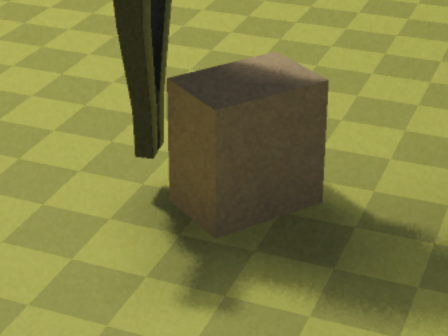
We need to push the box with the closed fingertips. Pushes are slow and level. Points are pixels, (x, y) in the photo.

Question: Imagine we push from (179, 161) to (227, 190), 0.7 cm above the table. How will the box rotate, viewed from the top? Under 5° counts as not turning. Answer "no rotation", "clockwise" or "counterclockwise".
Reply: counterclockwise

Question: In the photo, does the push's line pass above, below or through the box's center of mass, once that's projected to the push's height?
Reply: Below it

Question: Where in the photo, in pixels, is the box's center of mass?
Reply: (246, 141)
